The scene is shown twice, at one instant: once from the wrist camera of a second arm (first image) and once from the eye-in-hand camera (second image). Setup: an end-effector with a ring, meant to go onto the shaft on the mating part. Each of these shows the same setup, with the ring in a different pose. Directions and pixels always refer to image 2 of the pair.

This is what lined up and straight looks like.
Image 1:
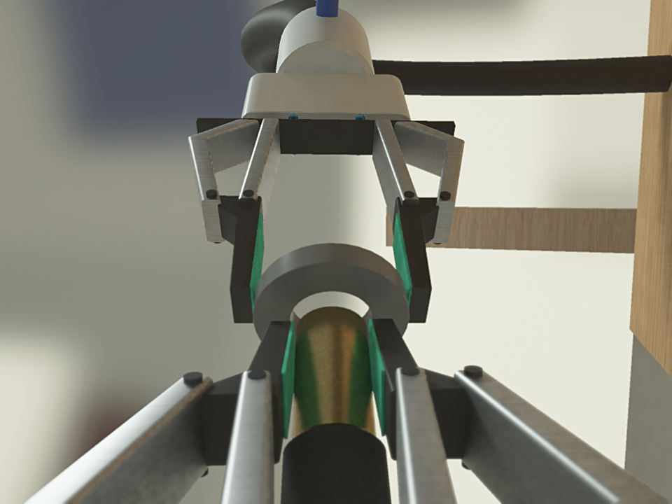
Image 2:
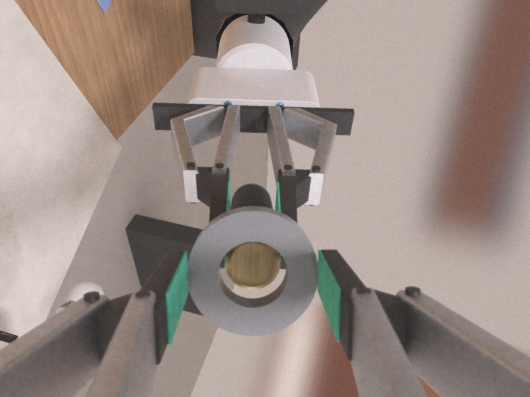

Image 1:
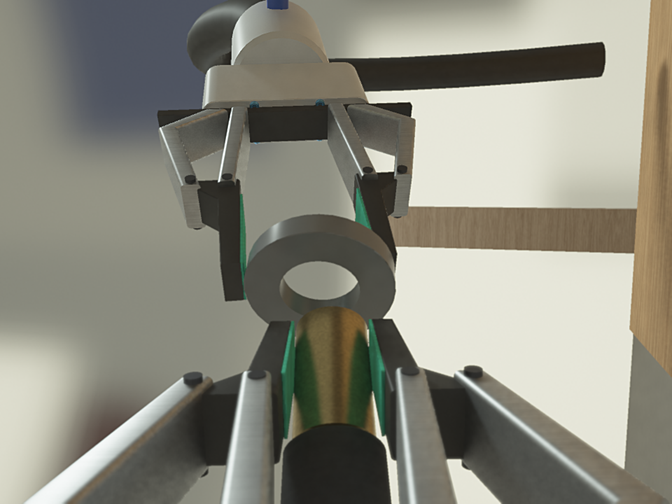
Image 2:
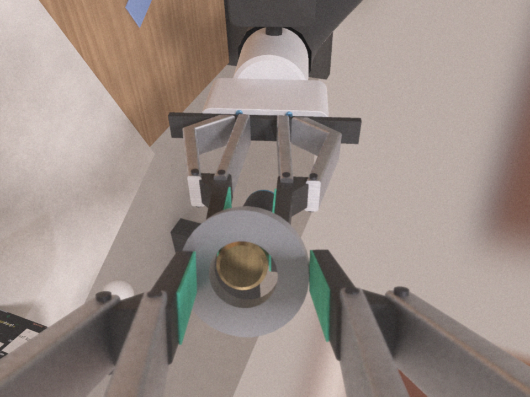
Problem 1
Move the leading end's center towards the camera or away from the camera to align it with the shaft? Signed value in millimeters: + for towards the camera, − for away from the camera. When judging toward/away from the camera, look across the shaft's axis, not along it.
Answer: -5.1
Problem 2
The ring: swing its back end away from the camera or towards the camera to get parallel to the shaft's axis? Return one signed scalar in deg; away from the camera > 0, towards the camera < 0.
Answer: 0
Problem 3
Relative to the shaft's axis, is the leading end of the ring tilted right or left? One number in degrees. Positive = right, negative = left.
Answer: 3
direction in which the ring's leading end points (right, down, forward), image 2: [0.12, -0.15, 0.98]

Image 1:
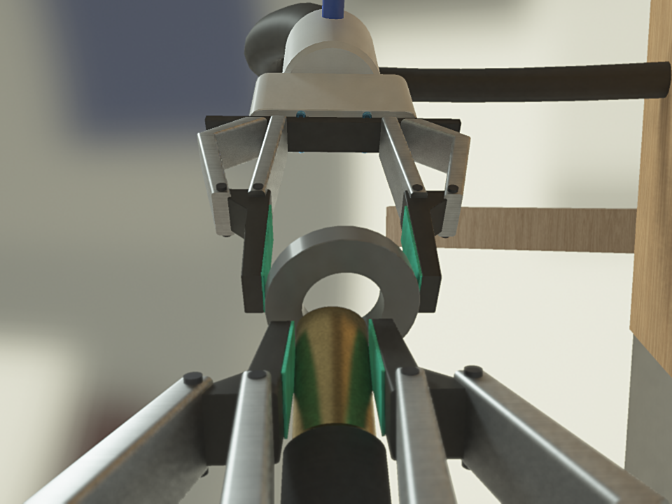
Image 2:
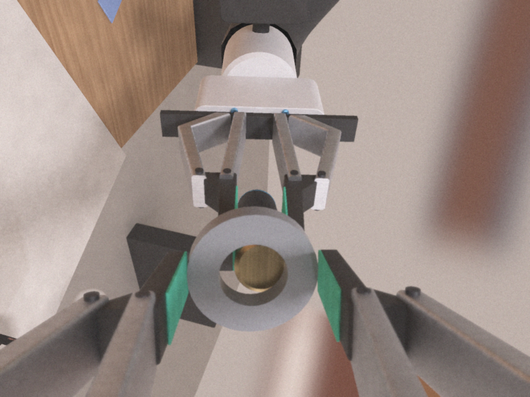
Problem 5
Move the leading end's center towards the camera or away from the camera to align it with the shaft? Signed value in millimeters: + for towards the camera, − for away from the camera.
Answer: -3.4
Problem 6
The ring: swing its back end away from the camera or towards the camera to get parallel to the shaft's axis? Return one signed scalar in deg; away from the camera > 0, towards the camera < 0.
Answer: -10
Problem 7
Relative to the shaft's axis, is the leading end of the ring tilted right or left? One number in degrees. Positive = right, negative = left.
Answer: -3
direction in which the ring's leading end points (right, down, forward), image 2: [-0.10, -0.34, 0.94]

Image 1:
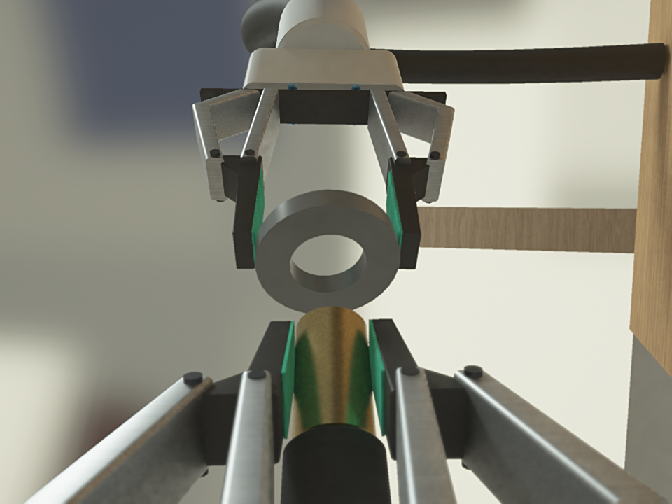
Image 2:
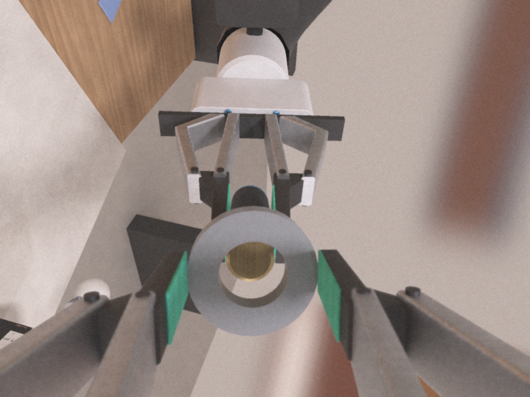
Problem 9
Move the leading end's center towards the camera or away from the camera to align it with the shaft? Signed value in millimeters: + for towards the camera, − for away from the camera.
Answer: -5.2
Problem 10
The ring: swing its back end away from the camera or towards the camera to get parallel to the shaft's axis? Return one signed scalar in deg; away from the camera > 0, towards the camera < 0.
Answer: 0
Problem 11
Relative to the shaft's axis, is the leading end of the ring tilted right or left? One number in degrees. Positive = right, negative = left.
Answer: -4
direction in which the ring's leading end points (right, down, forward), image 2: [-0.09, -0.19, 0.98]

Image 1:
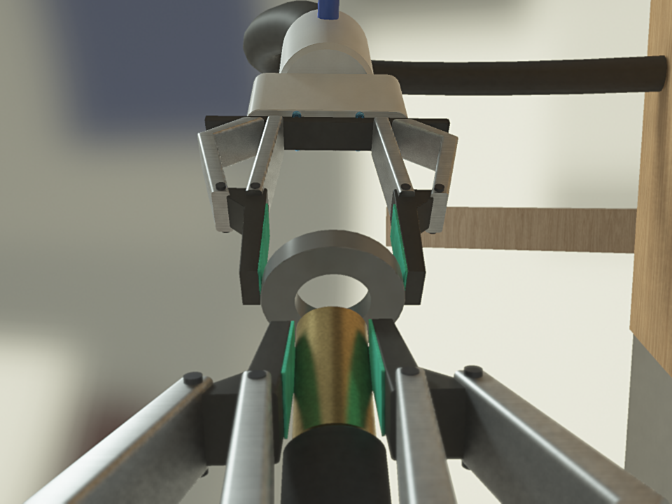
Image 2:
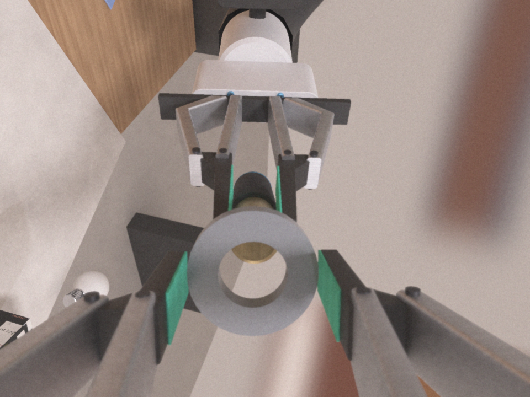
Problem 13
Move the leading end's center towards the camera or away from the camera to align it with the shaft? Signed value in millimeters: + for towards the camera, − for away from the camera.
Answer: 6.6
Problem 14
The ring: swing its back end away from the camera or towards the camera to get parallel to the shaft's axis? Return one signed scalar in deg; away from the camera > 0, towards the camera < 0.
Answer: 0
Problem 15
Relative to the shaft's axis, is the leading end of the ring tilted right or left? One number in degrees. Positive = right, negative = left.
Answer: 0
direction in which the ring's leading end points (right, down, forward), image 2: [-0.03, -0.19, 0.98]
